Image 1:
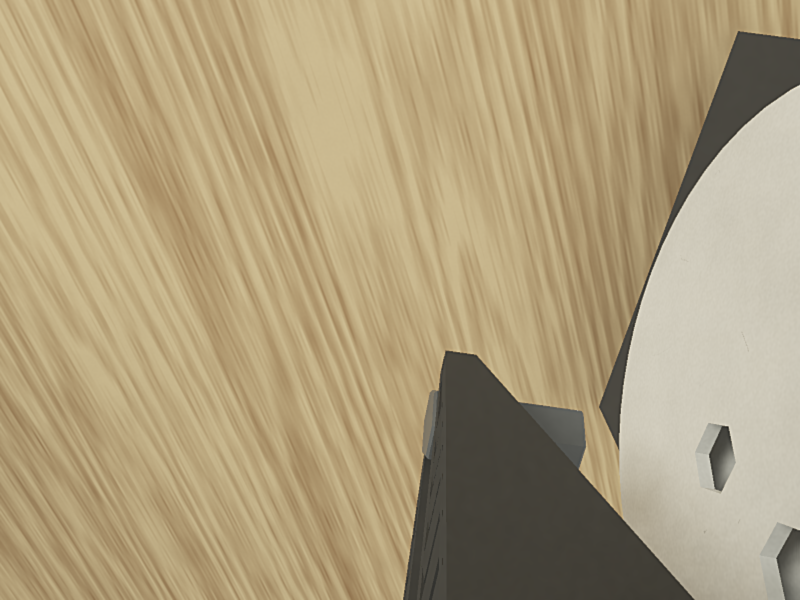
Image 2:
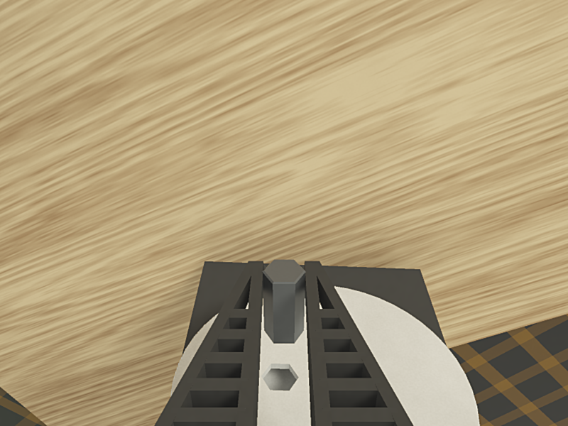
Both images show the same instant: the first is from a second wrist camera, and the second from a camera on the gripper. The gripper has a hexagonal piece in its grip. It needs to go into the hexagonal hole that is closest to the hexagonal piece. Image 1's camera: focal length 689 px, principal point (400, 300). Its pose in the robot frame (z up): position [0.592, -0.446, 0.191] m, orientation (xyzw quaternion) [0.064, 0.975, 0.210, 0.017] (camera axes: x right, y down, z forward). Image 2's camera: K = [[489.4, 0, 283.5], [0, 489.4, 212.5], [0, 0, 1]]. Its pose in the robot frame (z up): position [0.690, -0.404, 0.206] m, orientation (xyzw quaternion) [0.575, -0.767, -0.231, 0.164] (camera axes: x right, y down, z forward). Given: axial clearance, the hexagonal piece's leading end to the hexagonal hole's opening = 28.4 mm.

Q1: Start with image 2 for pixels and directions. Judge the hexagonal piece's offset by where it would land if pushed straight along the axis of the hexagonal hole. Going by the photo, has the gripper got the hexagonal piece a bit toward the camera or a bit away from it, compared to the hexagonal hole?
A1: A bit toward the camera, 4 mm.

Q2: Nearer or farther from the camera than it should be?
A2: nearer

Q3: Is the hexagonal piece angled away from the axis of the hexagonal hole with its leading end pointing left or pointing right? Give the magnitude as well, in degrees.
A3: 2.1 deg right

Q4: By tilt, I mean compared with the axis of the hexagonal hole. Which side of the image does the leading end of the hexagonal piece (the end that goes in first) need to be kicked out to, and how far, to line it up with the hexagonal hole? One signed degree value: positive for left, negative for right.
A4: 2.1°
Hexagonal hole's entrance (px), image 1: (714, 457)
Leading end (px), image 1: (574, 443)
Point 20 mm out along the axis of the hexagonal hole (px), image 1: (612, 440)
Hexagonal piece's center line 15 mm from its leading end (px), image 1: (492, 431)
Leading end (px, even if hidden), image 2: (284, 331)
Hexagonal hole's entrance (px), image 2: (280, 376)
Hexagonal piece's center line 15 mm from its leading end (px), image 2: (284, 298)
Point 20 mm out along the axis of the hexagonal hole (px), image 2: (281, 339)
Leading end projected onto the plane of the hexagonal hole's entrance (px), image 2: (281, 385)
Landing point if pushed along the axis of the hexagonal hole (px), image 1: (724, 468)
